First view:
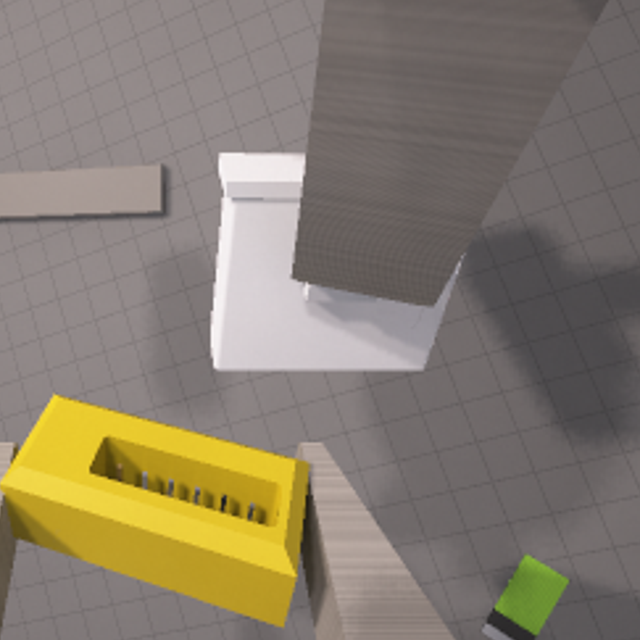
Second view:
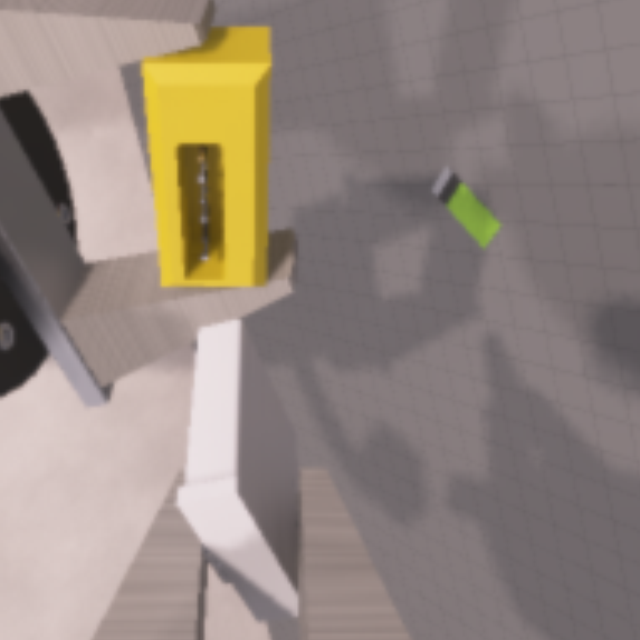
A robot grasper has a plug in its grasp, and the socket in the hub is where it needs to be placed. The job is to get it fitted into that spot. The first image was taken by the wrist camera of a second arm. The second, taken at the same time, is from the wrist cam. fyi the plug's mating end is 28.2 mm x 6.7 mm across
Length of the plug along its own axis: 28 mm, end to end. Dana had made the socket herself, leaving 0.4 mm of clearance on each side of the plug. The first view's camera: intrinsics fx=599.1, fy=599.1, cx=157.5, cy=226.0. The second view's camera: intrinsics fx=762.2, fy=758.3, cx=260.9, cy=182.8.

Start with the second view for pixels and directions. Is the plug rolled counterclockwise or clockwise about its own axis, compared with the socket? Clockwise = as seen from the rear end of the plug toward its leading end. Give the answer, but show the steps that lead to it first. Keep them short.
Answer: Across its leading end, its midline runs from (229, 388) to (271, 379)
Matched to the socket, that would run from (228, 383) to (272, 383)
So it's rolled about 19° counterclockwise
Final answer: counterclockwise

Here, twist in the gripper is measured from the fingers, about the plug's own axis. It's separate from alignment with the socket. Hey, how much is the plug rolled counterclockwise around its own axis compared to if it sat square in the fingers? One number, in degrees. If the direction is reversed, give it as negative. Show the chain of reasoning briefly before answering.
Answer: Across its leading end, its midline runs from (229, 388) to (271, 379)
Square in the fingers, that would run from (228, 383) to (272, 383)
So it's rolled about 19° counterclockwise
Final answer: +19

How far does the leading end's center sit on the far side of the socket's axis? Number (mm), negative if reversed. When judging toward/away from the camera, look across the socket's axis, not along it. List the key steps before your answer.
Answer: The second view: leading end at (250, 383), socket at (202, 216)
The first view: leading end at (314, 354), socket at (184, 478)
Let g be the gap along the axis, d the offset away from the second view's camera, and s the offset to the right in the second view
s ≈ 9.1 mm
In the second view it looks 25.1 mm out along the axis: 0.61 g + 0.79 d - 0.05 s = 25.1
In the first view it looks 16.4 mm across the axis (right is positive): 0.97 d + 0.25 s = 16.4
Solving: g = 23.0 mm, d = 14.6 mm
Final answer: +14.6

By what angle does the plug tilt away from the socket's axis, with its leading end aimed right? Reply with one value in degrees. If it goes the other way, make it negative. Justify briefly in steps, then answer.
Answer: Leading end at (250, 383)
20 mm back along its center line: (248, 502)
If it were straight, that would be at (248, 502)
The difference has a component of 0.0 px right
At about 7.53 px/mm, that's 0.0 / 7.53 = 0.0 mm
Its rear end leans asin(0.0 / 20) = 0° that way
Final answer: 0
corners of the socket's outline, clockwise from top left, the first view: (105, 434), (283, 484), (276, 529), (87, 472)
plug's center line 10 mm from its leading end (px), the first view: (326, 296)
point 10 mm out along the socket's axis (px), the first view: (188, 434)
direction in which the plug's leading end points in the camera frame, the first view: [-0.02, 0.85, 0.52]
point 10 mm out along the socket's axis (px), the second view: (198, 255)
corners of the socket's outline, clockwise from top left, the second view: (175, 143), (223, 143), (226, 280), (184, 280)
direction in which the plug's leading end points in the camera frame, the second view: [0.00, -0.58, 0.82]
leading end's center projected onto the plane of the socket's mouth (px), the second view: (251, 283)
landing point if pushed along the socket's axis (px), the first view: (290, 461)
